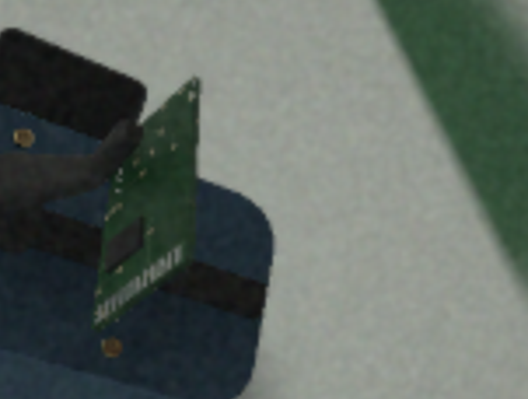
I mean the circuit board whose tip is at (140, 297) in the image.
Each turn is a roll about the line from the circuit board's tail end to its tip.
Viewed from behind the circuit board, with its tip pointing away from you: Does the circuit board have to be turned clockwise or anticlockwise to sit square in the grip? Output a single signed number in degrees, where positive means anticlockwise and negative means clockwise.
-16.2

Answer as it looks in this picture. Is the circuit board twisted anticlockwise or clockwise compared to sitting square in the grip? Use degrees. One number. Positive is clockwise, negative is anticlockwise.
16.2

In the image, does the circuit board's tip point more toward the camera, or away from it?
Toward
